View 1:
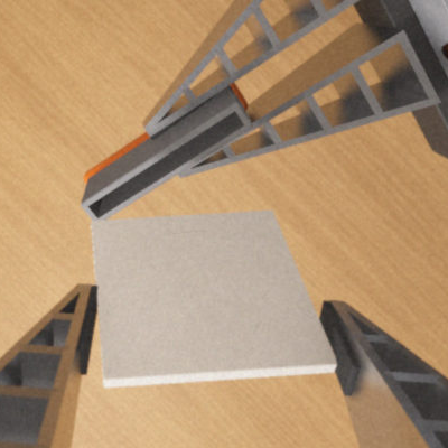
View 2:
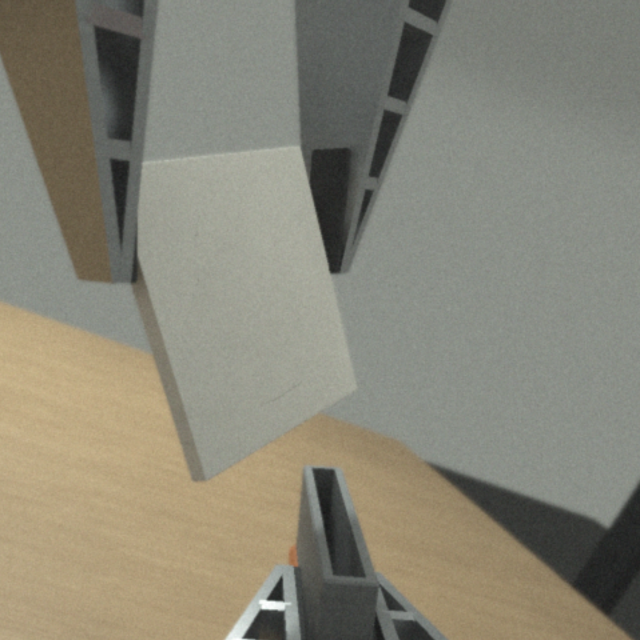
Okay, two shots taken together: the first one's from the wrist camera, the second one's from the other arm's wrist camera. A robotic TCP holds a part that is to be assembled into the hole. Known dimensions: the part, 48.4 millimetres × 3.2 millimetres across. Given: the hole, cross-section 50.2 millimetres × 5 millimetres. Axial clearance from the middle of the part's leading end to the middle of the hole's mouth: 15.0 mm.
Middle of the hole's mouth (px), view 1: (162, 168)
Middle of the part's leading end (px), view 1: (181, 219)
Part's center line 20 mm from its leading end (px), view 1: (195, 275)
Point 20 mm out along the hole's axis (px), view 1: (162, 196)
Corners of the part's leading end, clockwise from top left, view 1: (91, 220), (272, 209), (270, 218), (91, 228)
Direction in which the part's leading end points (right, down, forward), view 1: [-0.06, -0.68, 0.73]
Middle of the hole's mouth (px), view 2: (333, 512)
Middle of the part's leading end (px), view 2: (285, 430)
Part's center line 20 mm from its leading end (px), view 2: (256, 322)
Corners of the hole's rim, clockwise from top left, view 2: (311, 467), (334, 468), (366, 577), (333, 575)
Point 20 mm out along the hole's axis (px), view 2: (345, 407)
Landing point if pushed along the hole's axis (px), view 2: (279, 507)
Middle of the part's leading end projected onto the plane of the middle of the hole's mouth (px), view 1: (179, 196)
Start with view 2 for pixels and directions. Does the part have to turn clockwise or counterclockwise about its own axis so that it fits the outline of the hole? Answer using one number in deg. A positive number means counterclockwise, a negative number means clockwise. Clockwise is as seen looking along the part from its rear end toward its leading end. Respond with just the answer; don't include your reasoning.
36
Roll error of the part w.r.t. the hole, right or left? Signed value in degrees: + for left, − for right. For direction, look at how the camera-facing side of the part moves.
36
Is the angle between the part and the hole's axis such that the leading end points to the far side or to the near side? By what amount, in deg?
1° to the near side
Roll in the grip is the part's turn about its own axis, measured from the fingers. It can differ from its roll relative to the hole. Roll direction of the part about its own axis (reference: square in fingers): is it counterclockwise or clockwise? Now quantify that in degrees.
0°
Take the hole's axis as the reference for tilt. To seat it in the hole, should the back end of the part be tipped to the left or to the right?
right
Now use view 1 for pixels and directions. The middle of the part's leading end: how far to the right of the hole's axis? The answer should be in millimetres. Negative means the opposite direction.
4.6
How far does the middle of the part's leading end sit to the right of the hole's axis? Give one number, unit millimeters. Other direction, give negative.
4.6
